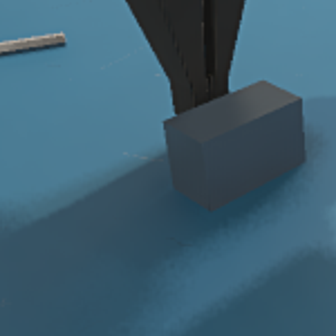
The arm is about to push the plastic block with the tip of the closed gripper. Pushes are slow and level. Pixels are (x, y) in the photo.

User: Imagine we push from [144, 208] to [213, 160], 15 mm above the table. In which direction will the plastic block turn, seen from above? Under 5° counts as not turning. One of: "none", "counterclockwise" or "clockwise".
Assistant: none

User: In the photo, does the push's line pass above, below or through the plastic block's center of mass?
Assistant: Through it

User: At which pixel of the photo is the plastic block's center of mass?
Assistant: [238, 142]
